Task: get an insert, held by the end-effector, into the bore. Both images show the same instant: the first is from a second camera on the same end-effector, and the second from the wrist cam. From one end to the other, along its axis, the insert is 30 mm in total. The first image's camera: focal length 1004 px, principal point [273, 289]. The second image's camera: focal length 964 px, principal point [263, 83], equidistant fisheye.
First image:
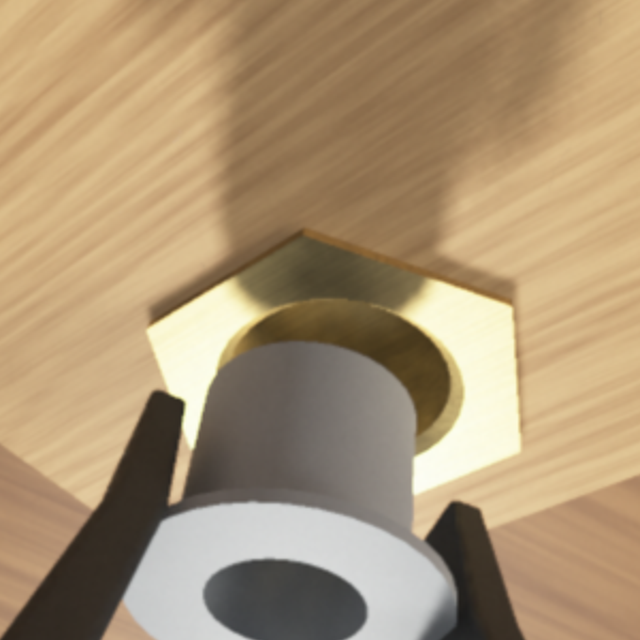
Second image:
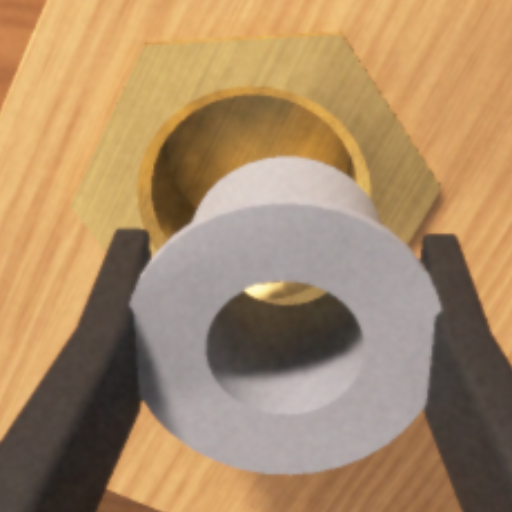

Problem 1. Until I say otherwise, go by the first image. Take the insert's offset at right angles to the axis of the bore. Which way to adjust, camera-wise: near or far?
Far.
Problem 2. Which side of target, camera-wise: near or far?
Near.
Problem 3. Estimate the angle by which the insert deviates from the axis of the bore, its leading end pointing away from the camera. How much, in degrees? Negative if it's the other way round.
-0.5
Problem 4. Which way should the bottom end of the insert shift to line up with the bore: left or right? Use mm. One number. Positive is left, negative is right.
-3.9
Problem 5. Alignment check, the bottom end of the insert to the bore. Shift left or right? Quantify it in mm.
3.9 mm right
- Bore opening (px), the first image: [338, 392]
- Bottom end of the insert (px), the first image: [308, 417]
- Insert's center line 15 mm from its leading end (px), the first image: [297, 503]
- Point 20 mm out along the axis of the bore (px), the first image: [327, 498]
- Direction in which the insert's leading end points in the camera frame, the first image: [0.12, -0.66, 0.74]
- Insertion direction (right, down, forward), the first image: [0.12, -0.66, 0.74]
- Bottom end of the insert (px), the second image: [286, 248]
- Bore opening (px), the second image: [253, 198]
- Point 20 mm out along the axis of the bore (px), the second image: [248, 253]
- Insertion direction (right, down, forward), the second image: [0.03, -0.29, 0.96]
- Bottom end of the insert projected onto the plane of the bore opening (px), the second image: [287, 219]
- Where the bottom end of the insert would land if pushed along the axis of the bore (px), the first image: [315, 364]
